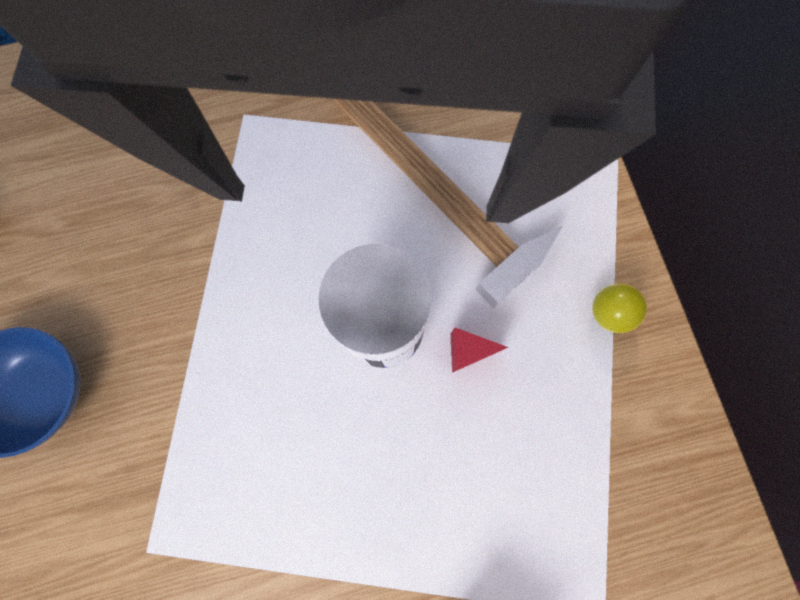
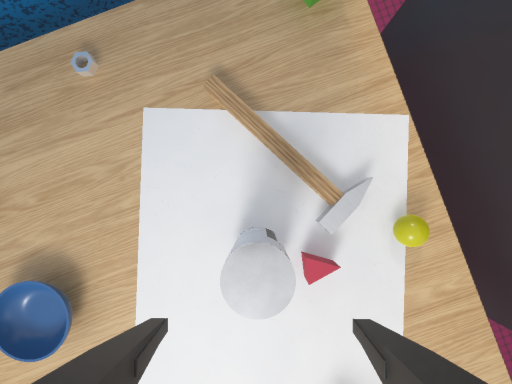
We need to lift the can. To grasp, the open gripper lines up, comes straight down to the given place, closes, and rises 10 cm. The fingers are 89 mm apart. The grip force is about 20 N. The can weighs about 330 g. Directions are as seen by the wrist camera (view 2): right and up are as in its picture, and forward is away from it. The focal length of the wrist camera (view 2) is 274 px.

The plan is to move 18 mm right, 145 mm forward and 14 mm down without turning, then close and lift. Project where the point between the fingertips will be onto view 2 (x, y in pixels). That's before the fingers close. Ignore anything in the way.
(275, 269)

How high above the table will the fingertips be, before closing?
81 mm

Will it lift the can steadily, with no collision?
No.

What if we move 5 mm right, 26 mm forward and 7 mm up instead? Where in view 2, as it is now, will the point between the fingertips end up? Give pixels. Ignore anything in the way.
(268, 291)

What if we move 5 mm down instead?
(259, 334)

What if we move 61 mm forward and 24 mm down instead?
(258, 316)

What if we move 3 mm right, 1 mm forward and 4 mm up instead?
(266, 314)

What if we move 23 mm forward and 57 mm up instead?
(259, 204)

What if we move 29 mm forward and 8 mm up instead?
(259, 286)

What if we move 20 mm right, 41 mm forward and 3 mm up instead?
(289, 288)
